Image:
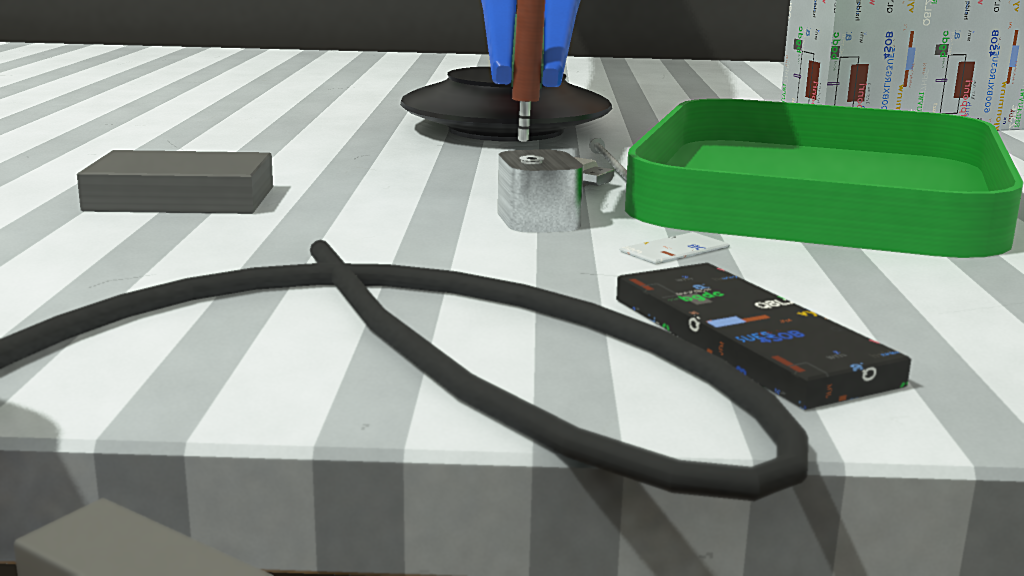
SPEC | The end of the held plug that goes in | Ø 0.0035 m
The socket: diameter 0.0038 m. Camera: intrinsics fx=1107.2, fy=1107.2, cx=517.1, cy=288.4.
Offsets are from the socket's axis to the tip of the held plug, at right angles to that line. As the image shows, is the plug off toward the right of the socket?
No
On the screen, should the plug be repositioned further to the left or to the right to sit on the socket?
It should be repositioned further to the right.
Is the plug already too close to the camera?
Yes
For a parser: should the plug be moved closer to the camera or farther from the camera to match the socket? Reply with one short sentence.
It should be moved farther from the camera.
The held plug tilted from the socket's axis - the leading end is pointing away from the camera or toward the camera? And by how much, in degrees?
0°
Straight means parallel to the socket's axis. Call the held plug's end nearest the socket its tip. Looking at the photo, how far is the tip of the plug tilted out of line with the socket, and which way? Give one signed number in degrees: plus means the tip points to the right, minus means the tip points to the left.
-2°
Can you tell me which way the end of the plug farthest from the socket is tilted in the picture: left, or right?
Right
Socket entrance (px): (531, 158)
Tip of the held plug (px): (523, 140)
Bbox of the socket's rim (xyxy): [526, 157, 537, 159]
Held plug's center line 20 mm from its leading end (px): (526, 81)
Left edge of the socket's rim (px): (526, 158)
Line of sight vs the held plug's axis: 79°
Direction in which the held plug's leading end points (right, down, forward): [-0.06, 0.94, 0.32]
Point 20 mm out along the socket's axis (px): (533, 100)
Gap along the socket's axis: 7 mm
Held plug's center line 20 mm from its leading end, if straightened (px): (524, 81)
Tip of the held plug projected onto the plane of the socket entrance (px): (522, 161)
